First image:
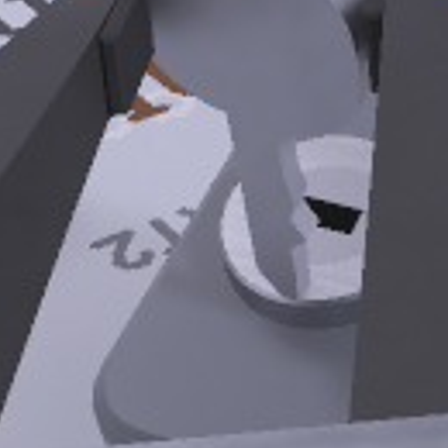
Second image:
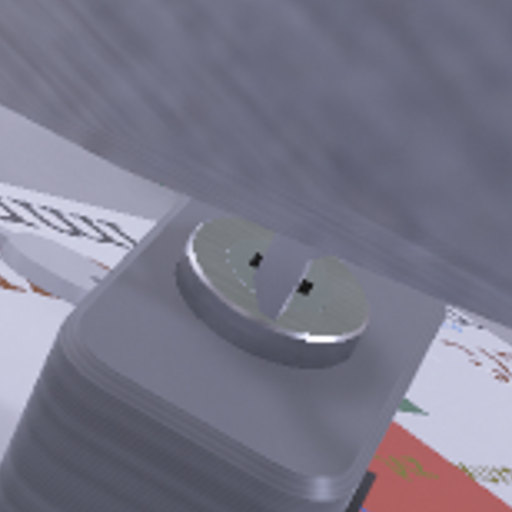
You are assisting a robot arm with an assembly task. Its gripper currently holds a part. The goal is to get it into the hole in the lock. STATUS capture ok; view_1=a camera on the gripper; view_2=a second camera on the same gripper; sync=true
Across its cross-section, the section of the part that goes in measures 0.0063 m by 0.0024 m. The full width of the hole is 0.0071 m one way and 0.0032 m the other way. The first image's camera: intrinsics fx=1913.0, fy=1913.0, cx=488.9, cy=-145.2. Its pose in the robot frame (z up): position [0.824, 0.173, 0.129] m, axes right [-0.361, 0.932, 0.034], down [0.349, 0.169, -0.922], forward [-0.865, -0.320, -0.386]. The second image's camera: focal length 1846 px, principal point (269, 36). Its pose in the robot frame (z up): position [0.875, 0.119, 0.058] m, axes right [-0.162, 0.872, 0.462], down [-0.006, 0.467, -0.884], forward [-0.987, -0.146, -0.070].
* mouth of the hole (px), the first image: (324, 214)
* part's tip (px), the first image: (296, 289)
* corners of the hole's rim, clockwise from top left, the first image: (299, 194), (364, 210), (351, 235), (285, 218)
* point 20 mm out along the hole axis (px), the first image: (294, 75)
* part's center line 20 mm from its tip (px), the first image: (271, 148)
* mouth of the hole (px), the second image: (281, 274)
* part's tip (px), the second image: (270, 311)
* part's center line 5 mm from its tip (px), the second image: (291, 273)
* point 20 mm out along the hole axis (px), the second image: (356, 121)
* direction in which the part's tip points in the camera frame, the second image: [-0.42, 0.83, 0.37]
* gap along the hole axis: 1.1 mm
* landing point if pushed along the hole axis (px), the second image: (266, 320)
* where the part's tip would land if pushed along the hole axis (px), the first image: (298, 296)

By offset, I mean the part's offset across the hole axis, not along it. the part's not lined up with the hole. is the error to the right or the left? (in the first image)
to the left

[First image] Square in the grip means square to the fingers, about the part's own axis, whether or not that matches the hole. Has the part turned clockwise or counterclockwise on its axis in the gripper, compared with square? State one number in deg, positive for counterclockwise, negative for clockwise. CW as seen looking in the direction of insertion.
-29

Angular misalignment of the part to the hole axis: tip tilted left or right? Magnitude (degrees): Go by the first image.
2° left

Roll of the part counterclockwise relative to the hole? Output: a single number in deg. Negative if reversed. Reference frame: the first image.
-4

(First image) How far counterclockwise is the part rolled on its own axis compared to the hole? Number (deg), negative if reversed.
-4

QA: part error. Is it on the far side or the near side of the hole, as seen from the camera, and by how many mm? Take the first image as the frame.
Near side, 8.9 mm

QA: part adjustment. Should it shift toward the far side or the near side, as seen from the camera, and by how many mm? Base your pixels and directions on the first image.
Far side, 8.9 mm
